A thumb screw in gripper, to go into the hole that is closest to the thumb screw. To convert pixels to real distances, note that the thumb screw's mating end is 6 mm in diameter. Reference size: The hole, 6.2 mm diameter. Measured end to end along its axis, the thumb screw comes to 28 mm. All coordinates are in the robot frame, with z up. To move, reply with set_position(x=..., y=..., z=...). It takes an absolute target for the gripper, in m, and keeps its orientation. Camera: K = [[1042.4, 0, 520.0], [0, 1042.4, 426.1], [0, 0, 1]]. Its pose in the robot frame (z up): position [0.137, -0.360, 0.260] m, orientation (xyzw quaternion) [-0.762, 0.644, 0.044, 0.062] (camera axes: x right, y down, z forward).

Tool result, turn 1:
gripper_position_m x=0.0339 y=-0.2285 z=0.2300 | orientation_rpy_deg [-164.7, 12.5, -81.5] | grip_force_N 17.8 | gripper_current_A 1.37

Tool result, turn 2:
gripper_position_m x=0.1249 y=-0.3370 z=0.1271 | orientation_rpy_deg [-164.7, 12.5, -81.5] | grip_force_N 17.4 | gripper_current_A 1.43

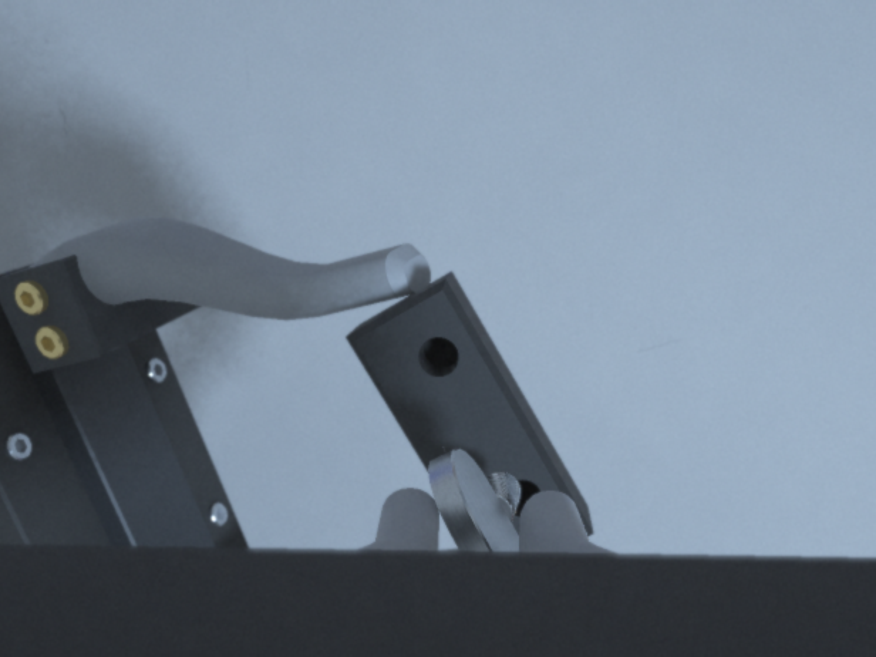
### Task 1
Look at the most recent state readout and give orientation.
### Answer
[-164.7, 12.5, -81.5]

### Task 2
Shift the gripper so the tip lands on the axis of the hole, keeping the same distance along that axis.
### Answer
set_position(x=0.1219, y=-0.3405, z=0.1257)
